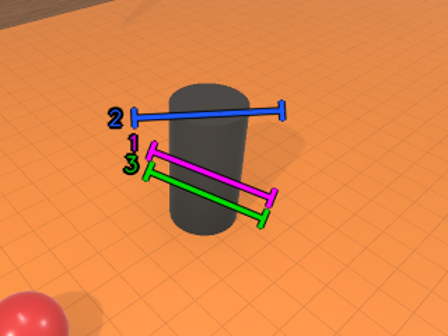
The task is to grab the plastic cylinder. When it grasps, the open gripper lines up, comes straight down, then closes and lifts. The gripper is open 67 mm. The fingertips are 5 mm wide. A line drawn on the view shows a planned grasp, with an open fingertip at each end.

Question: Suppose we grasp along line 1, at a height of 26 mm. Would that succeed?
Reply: Yes
